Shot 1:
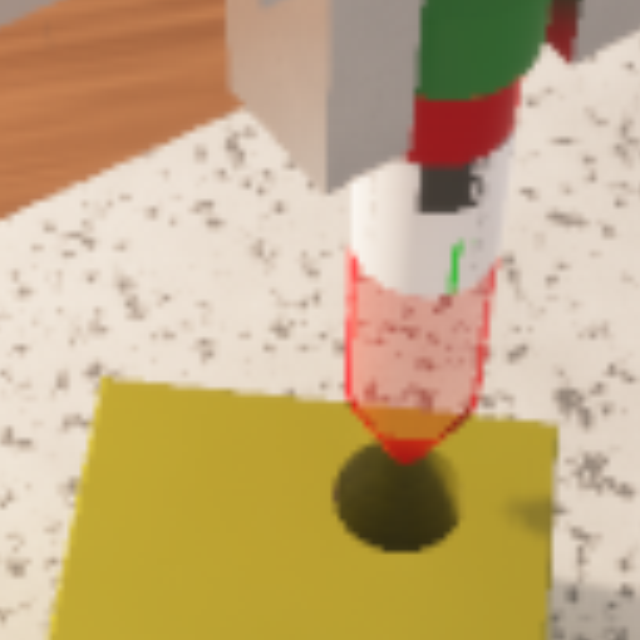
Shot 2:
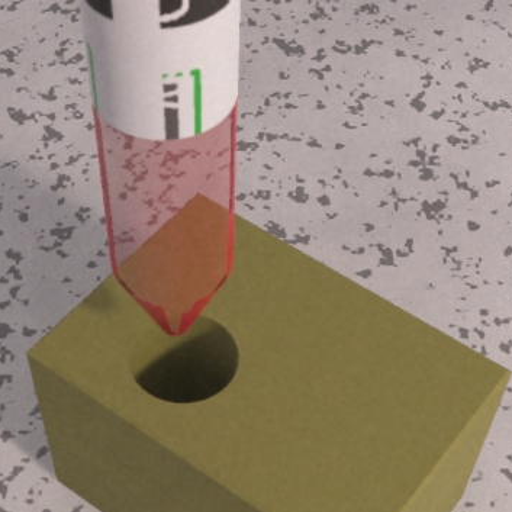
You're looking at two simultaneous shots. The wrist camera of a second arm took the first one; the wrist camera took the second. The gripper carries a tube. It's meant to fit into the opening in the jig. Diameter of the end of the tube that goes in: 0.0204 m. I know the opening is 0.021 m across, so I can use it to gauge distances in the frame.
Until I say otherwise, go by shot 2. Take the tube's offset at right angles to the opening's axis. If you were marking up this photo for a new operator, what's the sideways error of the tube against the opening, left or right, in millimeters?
Left, 1.3 mm

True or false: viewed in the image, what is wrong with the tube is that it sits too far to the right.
False

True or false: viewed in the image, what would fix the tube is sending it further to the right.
True

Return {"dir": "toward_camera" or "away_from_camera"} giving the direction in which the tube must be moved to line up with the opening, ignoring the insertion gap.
{"dir": "away_from_camera"}

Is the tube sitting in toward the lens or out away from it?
in
